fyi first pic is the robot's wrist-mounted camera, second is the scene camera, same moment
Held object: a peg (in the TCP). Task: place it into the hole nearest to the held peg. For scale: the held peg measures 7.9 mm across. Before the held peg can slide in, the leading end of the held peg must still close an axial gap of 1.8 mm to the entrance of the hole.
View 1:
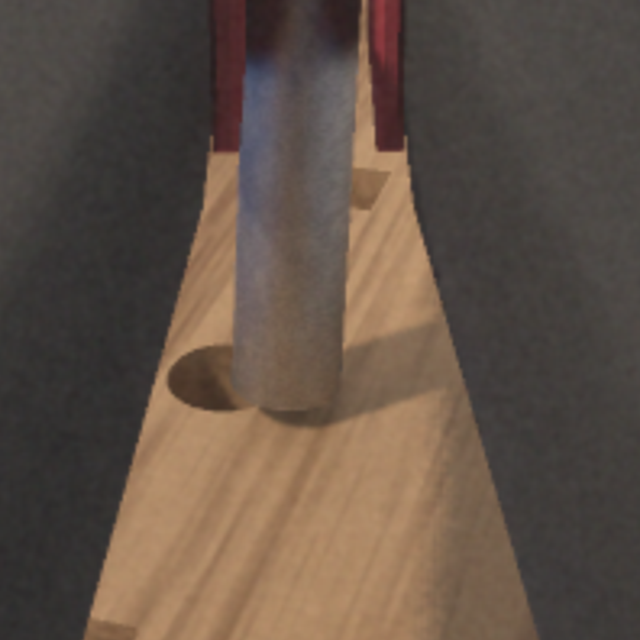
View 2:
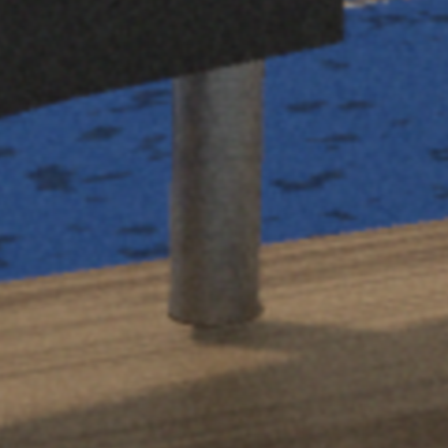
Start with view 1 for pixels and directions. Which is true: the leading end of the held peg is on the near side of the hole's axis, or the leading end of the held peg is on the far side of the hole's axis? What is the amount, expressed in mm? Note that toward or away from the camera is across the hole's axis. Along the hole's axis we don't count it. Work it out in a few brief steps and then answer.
View 1: leading end at (286, 381), hole at (225, 376)
View 2: leading end at (213, 310), hole at (216, 311)
Let g be the gap along the axis, d the offset away from view 1's camera, and s the offset to the right in view 1
s ≈ 4.4 mm
In view 1 it looks -0.4 mm out along the axis: 0.83 g + 0.56 d - 0.01 s = -0.4
In view 2 it looks -0.2 mm across the axis (right is positive): 0.81 d + 0.59 s = -0.2
Solving: g = 1.9 mm, d = -3.5 mm
=> 3.5 mm to the near side
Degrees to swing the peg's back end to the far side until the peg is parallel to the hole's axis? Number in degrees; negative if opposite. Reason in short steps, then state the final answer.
If it were straight, the peg would be seen about 56° from end-on
It's seen about 59° from end-on
Its back end leans 59 - 56 = 3° to the far side, so its leading end points to the near side
=> -3
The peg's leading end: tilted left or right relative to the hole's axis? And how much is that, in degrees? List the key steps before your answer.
Leading end at (286, 381)
20 mm back along its center line: (297, 124)
If it were straight, that would be at (283, 130)
The difference has a component of 14.1 px right
At about 14.71 px/mm, that's 14.1 / 14.71 = 1.0 mm
Its back end leans asin(1.0 / 20) = 3° that way, so its leading end points left
=> 3 degrees left
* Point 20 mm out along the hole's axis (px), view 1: (220, 132)
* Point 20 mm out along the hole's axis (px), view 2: (205, 93)
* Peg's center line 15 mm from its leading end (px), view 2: (217, 144)
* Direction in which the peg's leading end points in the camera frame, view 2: [-0.04, 0.98, 0.21]
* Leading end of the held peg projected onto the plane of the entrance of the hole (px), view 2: (214, 330)
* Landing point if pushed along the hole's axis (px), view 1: (286, 402)
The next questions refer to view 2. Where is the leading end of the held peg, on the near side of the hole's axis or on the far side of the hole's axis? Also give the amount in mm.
5.6 mm to the near side
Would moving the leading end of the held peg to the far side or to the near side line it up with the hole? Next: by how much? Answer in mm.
5.6 mm to the far side
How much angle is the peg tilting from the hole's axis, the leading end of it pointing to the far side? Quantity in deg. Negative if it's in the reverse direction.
1
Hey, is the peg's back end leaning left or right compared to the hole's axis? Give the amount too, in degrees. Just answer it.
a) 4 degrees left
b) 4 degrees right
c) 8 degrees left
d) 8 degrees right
b
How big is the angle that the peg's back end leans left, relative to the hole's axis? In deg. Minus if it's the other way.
-4
